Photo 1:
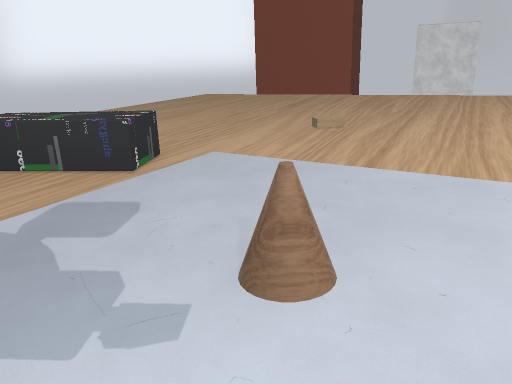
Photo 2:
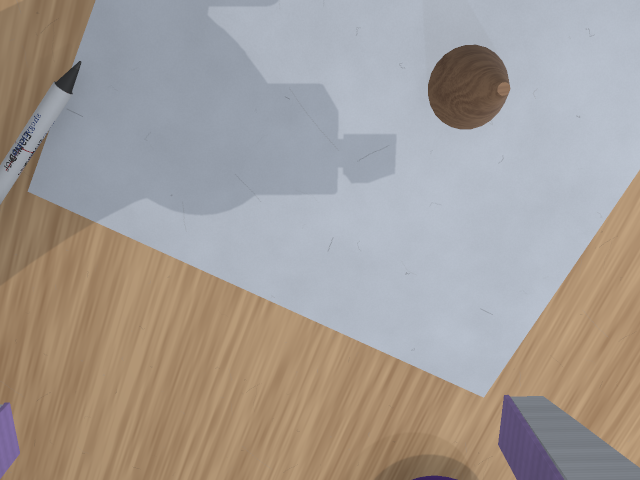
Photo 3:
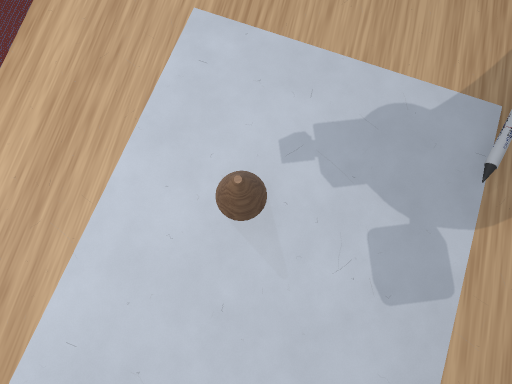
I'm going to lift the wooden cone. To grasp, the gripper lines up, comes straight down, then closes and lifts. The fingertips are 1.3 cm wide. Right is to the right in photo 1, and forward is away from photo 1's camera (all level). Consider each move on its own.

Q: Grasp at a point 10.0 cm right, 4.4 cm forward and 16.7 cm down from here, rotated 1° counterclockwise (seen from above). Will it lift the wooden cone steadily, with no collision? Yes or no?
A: No

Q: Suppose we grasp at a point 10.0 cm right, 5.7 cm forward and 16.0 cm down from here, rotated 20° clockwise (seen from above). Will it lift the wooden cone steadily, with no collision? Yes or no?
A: Yes

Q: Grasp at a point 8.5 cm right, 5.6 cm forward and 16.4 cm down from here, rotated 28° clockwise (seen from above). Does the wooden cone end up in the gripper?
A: No

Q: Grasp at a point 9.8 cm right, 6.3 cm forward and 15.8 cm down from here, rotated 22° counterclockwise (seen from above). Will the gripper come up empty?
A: No.

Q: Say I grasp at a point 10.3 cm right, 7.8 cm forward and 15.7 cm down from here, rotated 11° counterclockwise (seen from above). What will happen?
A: The fingers miss it, and close on air.

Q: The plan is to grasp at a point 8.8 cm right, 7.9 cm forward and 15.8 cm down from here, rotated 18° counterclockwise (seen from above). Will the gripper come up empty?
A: Yes
